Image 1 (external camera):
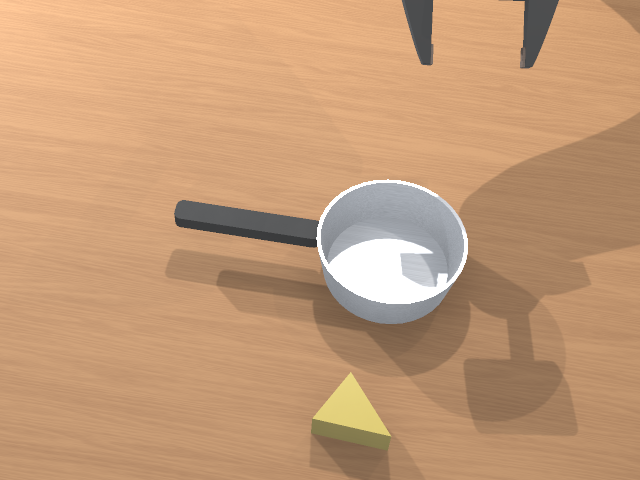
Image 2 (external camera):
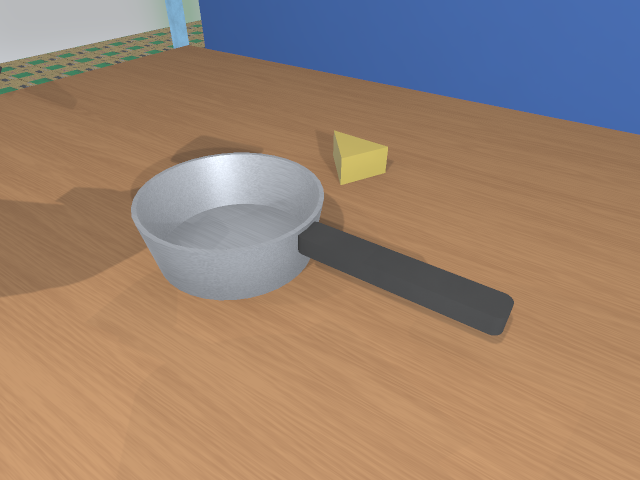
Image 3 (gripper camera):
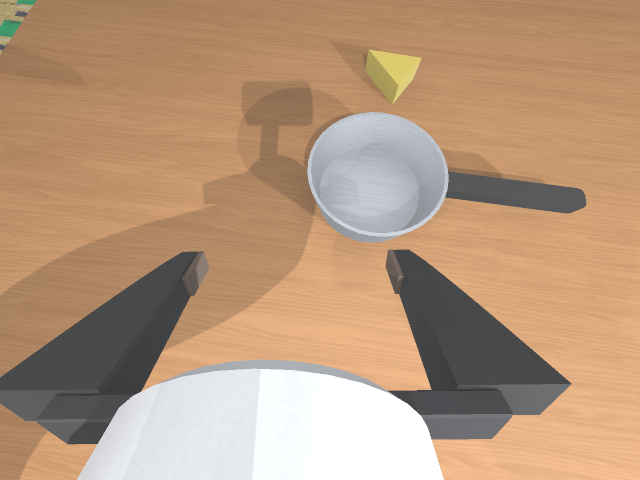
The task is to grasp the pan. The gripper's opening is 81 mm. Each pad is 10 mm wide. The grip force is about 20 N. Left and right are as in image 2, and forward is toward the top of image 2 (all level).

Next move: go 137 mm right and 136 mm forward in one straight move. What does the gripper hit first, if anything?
Nothing
